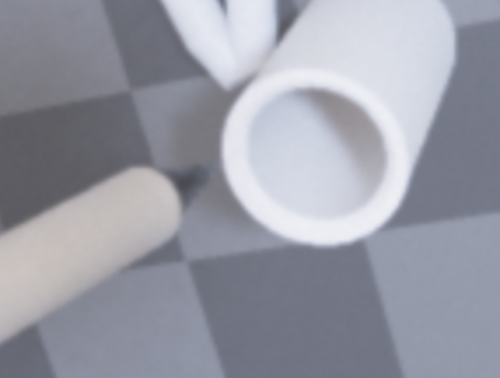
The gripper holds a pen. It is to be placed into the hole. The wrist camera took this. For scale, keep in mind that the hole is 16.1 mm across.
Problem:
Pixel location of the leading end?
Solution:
(216, 166)
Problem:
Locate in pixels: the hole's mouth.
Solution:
(314, 158)
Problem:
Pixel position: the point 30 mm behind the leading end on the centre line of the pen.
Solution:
(53, 258)
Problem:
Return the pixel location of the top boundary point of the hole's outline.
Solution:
(314, 90)
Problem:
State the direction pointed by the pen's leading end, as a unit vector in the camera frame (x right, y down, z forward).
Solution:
[0.47, -0.21, 0.86]
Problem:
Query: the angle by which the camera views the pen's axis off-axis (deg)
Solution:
36°
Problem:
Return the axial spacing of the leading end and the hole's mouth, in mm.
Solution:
1.9 mm
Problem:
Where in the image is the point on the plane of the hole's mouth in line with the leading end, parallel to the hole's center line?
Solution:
(221, 159)
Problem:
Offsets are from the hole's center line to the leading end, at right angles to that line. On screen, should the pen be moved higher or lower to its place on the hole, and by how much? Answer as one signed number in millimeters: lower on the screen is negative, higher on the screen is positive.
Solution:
+1.3 mm
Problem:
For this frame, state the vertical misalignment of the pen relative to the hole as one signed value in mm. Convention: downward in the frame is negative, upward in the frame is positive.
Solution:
-1.3 mm
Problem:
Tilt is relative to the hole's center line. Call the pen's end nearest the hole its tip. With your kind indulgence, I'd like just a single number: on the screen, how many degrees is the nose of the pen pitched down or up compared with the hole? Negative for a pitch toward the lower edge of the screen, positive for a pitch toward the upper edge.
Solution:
-5°
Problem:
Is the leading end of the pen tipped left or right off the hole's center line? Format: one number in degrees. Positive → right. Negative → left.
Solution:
14
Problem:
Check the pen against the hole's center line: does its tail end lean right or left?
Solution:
Left
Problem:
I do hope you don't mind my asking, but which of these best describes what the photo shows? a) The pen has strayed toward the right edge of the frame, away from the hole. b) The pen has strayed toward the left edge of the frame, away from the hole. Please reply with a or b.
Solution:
b
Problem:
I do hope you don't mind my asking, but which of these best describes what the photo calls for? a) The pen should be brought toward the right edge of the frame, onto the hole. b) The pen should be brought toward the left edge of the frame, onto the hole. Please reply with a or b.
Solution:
a
